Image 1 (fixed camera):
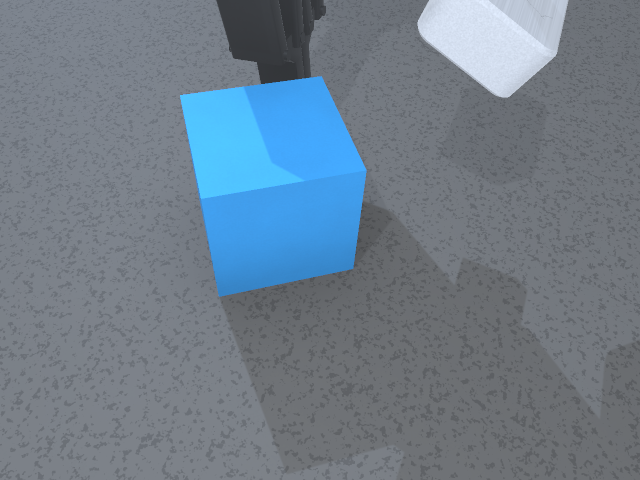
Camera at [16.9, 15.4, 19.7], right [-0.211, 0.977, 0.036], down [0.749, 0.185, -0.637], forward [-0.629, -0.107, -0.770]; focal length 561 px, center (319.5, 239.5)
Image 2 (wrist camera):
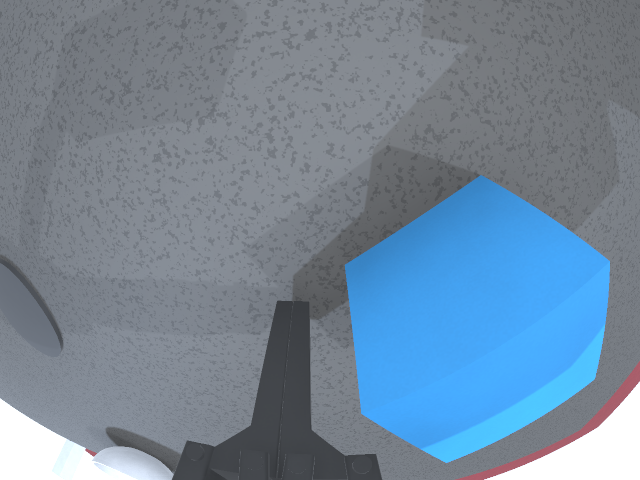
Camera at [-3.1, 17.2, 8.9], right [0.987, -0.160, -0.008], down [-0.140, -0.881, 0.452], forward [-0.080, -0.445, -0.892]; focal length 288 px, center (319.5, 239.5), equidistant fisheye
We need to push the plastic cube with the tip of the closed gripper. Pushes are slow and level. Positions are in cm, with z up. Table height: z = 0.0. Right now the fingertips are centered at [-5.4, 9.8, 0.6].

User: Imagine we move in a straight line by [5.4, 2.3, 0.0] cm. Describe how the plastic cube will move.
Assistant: It slides, and turns clockwise by about 35° (seen from above).

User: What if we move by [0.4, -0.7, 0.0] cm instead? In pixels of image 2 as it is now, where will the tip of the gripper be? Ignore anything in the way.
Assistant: [307, 330]
